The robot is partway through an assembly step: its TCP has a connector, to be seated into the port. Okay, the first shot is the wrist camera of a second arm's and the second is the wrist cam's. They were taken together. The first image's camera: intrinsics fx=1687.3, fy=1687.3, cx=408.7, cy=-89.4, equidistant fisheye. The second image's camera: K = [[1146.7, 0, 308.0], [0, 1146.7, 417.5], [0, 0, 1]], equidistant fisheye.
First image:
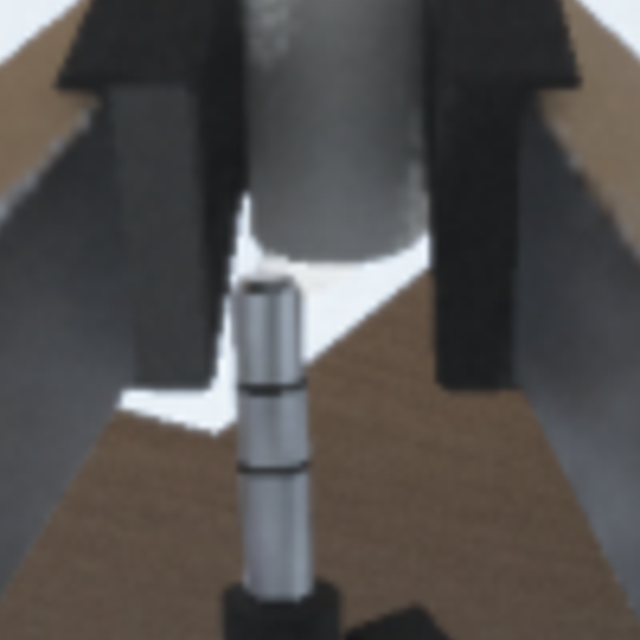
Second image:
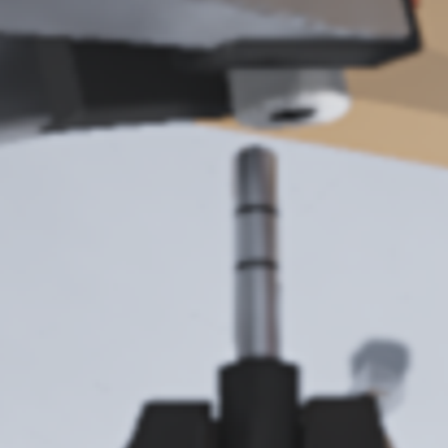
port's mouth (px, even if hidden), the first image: [338, 233]
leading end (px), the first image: [265, 276]
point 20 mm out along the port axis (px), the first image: [344, 434]
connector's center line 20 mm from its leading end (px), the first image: [275, 493]
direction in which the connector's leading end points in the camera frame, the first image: [-0.03, -1.00, 0.02]
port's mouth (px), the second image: [293, 114]
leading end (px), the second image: [254, 150]
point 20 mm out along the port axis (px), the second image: [317, 260]
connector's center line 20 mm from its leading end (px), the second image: [257, 292]
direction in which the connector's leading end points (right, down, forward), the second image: [-0.03, -0.99, 0.17]
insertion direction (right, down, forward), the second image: [-0.15, -0.99, 0.00]
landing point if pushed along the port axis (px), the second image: [251, 126]
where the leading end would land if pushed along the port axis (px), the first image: [263, 239]
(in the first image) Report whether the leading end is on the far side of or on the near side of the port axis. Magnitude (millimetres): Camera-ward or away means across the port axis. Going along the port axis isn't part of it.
near side, 1.1 mm
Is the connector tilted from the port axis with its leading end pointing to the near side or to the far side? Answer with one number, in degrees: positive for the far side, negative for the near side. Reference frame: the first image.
+12
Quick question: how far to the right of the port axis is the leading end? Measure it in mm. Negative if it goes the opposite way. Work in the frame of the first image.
-6.5
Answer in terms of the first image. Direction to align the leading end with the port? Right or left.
right
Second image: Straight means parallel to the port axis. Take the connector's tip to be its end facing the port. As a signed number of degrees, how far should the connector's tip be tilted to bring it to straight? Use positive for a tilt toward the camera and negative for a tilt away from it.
+10°
